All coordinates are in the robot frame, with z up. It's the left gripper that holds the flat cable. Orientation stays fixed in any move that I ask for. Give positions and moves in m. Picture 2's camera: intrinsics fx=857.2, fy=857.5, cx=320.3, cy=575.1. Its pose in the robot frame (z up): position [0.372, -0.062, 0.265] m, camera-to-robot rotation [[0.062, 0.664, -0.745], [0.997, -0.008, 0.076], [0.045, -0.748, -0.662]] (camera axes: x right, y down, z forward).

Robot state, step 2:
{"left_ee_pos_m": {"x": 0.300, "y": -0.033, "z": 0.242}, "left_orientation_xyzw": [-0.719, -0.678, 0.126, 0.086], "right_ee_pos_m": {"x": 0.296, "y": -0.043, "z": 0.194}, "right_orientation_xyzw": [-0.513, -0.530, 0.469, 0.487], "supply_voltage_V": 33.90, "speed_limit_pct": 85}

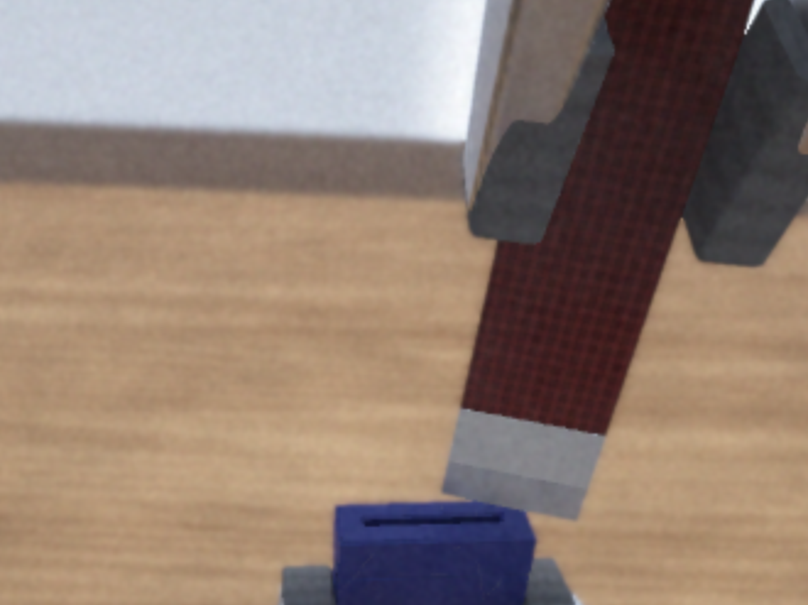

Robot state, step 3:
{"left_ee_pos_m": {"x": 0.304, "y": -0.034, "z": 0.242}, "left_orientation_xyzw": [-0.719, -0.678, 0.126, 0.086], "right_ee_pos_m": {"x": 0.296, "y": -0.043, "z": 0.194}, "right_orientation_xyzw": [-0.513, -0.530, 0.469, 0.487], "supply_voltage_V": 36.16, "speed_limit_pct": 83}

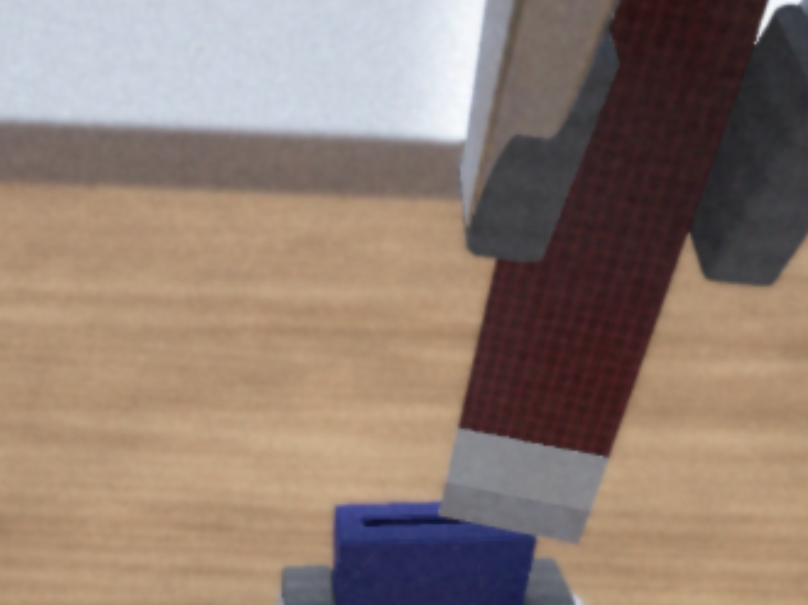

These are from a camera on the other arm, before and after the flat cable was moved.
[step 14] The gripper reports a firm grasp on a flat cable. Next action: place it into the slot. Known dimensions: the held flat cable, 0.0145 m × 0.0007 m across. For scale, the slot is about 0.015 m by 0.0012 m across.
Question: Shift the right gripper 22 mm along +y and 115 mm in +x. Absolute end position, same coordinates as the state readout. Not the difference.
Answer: {"x": 0.411, "y": -0.021, "z": 0.194}
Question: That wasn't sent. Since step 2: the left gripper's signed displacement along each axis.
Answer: {"x": 0.004, "y": -0.001, "z": 0.000}
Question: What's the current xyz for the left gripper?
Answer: {"x": 0.304, "y": -0.034, "z": 0.242}
